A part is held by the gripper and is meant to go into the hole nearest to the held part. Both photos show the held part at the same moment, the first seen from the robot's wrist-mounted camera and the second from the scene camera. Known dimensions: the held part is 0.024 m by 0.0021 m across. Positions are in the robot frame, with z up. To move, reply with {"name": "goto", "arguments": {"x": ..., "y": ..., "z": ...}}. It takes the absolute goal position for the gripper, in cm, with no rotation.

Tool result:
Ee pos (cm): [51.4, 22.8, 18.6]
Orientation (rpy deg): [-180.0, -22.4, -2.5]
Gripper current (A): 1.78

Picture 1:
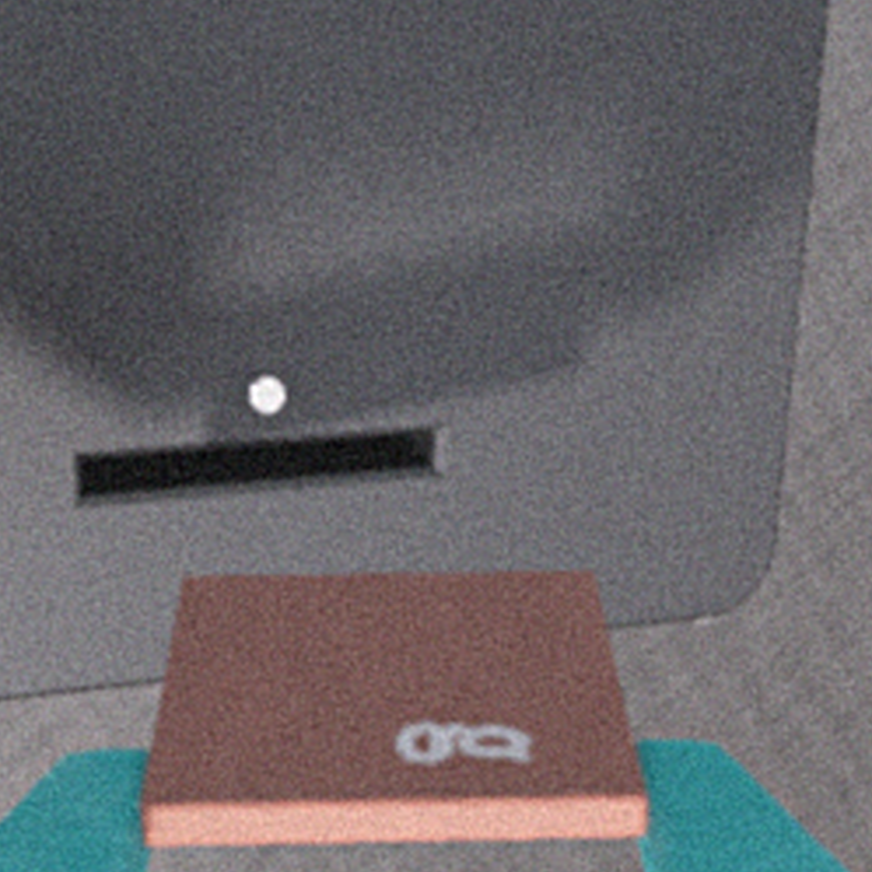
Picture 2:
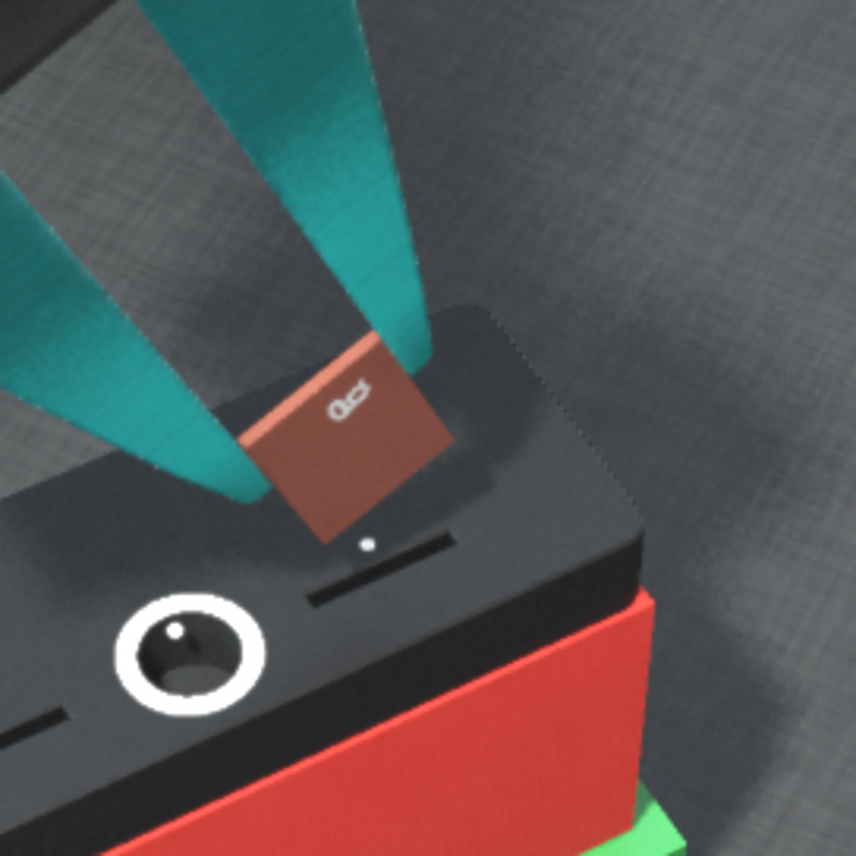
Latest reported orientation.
[-180.0, -22.4, -2.5]
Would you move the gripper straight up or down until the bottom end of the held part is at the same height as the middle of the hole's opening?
{"name": "goto", "arguments": {"x": 51.4, "y": 22.8, "z": 16.5}}
